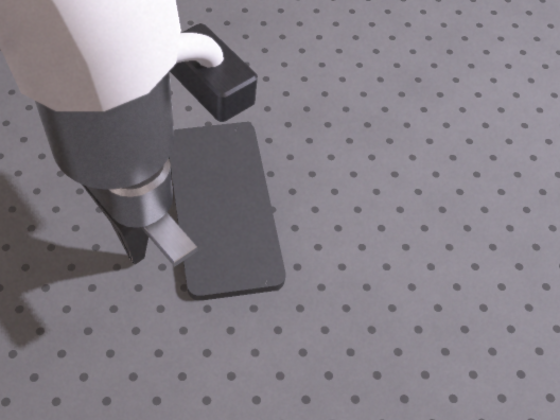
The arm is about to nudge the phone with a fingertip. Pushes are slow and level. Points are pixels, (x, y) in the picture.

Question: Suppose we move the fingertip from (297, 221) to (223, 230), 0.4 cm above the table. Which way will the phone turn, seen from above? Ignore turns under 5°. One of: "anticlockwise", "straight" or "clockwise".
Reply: clockwise

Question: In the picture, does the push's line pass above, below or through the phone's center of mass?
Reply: Below it

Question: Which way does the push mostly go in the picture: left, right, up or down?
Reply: left
